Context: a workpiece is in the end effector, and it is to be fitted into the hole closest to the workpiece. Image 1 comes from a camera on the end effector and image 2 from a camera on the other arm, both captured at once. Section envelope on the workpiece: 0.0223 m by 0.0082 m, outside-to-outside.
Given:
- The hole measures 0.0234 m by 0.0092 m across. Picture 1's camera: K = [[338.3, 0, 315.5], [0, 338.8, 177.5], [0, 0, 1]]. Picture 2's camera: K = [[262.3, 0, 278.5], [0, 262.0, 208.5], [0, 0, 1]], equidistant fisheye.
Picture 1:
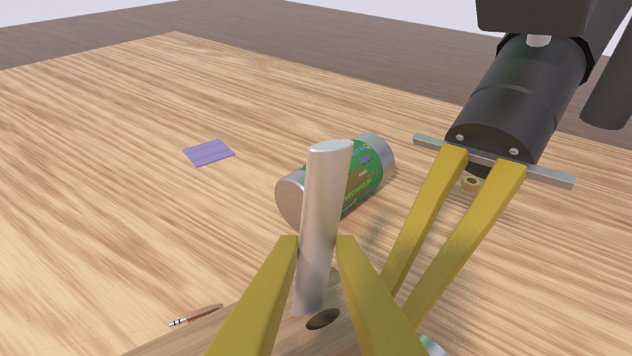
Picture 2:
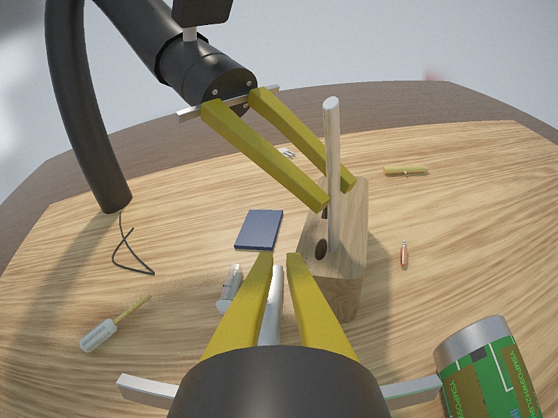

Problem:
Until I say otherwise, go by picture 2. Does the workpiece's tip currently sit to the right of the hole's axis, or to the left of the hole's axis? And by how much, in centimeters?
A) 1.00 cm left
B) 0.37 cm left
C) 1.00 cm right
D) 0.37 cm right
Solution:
C
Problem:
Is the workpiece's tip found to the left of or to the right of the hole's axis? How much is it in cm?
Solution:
Right, 1.00 cm
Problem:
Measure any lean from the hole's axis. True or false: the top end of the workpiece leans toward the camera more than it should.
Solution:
True
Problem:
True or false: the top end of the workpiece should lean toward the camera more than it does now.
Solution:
False
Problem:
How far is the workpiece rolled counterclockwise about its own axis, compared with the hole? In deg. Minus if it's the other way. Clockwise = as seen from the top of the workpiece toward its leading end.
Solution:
-3
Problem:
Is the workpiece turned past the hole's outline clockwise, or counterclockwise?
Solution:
clockwise
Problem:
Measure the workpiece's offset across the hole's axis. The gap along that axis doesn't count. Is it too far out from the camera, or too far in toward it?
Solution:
Too far out from the camera, 4.0 mm.
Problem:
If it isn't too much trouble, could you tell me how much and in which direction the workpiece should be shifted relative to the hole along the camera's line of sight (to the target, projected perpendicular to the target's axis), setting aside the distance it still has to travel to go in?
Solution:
4.0 mm toward the camera
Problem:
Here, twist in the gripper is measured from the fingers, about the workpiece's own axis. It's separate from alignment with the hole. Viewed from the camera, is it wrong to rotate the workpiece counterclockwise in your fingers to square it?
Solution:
Yes
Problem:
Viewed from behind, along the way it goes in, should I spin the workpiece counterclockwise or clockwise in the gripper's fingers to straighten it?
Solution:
clockwise
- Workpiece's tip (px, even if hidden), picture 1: (308, 308)
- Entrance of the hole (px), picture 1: (323, 318)
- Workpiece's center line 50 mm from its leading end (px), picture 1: (316, 250)
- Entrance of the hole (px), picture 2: (321, 248)
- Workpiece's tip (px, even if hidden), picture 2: (333, 243)
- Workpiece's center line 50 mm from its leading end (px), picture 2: (333, 194)
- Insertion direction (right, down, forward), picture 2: [0.13, 0.79, 0.60]
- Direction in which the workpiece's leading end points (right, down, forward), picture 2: [0.14, 0.74, 0.65]
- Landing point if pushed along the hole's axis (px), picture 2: (333, 245)
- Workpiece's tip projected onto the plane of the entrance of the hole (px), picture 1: (307, 310)
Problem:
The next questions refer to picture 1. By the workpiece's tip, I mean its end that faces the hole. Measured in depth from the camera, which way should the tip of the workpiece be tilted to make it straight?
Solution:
Away from the camera
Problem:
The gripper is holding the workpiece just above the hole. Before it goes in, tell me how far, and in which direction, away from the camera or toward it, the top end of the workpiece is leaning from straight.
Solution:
3 degrees, away from the camera
